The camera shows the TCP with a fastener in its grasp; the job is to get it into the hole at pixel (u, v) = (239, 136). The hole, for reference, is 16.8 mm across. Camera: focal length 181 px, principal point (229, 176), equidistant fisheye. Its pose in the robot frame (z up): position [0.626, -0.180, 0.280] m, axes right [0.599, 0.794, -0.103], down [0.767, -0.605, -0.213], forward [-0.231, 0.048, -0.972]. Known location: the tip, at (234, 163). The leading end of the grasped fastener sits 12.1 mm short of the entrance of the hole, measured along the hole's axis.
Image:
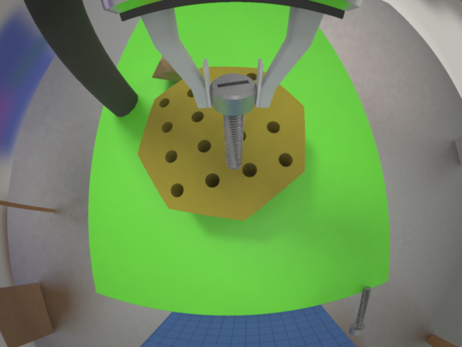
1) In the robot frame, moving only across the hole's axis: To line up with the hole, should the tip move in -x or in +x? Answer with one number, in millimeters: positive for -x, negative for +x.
27.2
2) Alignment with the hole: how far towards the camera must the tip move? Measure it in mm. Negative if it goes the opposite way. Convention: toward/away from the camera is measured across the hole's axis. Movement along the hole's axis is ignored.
-36.9
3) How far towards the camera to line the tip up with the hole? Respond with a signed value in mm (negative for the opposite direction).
-36.9
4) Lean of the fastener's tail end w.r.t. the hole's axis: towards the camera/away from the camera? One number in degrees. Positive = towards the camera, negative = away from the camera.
-15
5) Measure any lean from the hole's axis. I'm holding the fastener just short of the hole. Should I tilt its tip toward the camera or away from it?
Away from the camera.
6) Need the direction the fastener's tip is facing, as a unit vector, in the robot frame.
[0.17, -0.22, -0.96]
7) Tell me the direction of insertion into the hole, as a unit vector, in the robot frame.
[0.00, 0.00, -1.00]
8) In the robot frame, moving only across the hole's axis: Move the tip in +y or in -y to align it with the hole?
+y
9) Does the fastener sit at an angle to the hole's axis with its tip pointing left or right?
Left
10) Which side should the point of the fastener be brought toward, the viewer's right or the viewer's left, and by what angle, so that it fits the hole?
The viewer's right, 7°
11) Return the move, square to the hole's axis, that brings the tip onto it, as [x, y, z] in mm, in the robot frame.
[-27.2, 27.4, 0.0]
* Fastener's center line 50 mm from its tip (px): (233, 132)
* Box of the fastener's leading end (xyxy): [227, 158, 240, 169]
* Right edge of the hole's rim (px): (246, 134)
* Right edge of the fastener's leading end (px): (240, 163)
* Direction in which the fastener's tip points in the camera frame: [0.02, 0.47, 0.88]
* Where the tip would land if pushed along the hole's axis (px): (234, 166)
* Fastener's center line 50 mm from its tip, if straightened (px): (229, 146)
